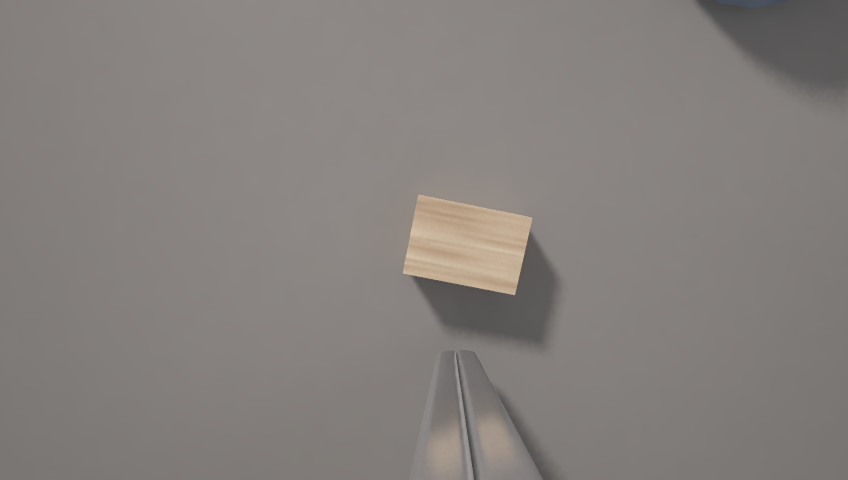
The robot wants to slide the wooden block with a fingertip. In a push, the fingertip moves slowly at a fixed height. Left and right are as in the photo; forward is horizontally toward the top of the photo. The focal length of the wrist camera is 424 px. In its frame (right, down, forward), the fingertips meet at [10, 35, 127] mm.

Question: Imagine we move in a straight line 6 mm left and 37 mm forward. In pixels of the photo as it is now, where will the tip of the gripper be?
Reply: [437, 235]

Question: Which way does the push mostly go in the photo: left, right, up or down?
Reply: up

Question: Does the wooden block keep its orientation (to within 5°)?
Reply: No.
